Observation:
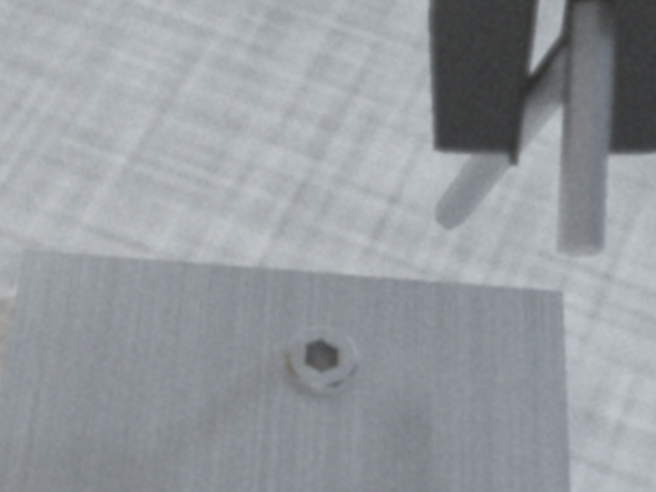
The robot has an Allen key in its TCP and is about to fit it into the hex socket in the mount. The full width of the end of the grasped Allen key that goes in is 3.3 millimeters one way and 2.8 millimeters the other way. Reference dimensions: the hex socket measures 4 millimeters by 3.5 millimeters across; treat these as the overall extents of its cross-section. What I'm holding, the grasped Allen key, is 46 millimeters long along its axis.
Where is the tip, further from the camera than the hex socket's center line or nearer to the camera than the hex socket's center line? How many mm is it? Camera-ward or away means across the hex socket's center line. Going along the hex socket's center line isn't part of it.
further, 7.5 mm
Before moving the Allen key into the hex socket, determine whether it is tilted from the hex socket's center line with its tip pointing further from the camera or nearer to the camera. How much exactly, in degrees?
further, 21°
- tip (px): x=449, y=214
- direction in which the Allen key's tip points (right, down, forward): [-0.14, 0.11, 0.98]
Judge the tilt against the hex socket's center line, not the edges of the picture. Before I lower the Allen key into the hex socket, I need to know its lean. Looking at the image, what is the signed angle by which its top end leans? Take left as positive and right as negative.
-8°
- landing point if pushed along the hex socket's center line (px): x=426, y=315
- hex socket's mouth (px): x=322, y=355
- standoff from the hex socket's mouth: 17.5 mm
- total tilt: 22°
